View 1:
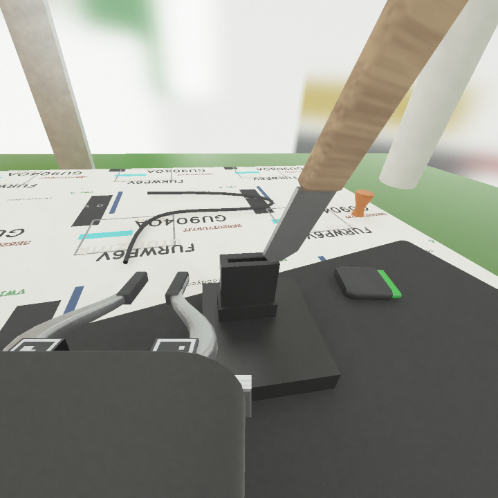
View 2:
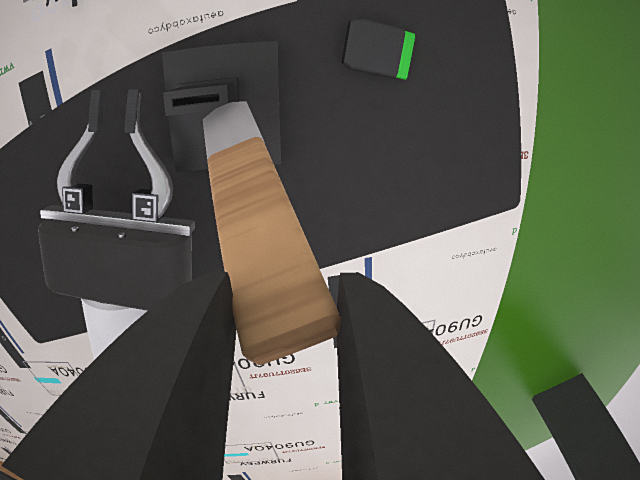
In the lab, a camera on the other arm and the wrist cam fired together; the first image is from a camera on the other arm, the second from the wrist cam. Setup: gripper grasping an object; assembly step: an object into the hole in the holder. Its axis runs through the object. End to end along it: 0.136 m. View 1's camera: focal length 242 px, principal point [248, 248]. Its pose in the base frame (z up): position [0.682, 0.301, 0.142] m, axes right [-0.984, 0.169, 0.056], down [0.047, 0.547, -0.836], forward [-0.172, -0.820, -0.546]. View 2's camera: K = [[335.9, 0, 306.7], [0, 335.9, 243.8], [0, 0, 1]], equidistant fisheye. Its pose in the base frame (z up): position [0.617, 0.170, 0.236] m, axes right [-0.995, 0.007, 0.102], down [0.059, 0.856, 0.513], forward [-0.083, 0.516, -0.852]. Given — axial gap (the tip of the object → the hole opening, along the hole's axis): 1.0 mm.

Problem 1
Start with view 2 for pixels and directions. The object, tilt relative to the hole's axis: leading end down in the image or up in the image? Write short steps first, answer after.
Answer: Leading end at [223, 106]
50 mm back along its center line: [235, 150]
If it were straight, that would be at [206, 123]
The difference has a component of 31.1 px down in the image
At about 2.5 px/mm, that's 31.1 / 2.5 = 12.4 mm
Its back end leans asin(12.4 / 50) = 14° that way, so its leading end points up in the image
So: up
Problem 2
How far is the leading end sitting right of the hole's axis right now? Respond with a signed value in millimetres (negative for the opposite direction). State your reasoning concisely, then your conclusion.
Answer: Leading end at [223, 106], hole at [195, 100]
Gap along the axis ≈ 1.0 mm
Pushed straight in, it lands at [223, 106]
Its miss has a component of 28.0 px right
Scale that way ≈ 1.88 px/mm
Offset = 28.0 / 1.88 = 14.9 mm
So: 14.9
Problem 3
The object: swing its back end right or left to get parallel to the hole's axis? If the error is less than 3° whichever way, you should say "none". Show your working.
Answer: Leading end at [223, 106]
50 mm back along its center line: [235, 150]
If it were straight, that would be at [206, 123]
The difference has a component of 26.0 px right
At about 2.55 px/mm, that's 26.0 / 2.55 = 10.2 mm
Its back end leans asin(10.2 / 50) = 12° that way, so its leading end points left
So: left
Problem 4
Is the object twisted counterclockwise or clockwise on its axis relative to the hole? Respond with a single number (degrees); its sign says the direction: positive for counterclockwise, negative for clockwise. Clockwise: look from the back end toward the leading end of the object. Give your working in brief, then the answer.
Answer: Across its leading end, its midline runs from [216, 109] to [231, 103]
Matched to the hole, that would run from [215, 107] to [231, 105]
So it's rolled about 16° counterclockwise
So: 16
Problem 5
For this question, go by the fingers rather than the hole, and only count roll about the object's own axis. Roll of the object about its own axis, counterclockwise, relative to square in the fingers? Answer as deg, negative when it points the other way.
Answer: 14
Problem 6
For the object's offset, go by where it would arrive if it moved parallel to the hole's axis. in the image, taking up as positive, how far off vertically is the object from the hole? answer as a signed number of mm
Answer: -4.5 mm
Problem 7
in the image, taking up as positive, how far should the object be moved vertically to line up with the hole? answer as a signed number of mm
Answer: +4.5 mm
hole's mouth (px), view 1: [249, 259]
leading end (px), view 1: [275, 260]
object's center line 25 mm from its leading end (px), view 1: [293, 230]
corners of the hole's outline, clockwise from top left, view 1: [228, 258], [269, 256], [270, 259], [228, 262]
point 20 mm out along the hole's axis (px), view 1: [251, 229]
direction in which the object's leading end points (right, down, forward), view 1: [-0.29, 0.66, 0.69]
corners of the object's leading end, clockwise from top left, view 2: [215, 108], [230, 102], [231, 103], [216, 110]
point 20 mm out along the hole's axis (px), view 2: [186, 105]
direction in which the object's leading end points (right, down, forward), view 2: [-0.30, -0.69, 0.66]
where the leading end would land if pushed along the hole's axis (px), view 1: [275, 262]
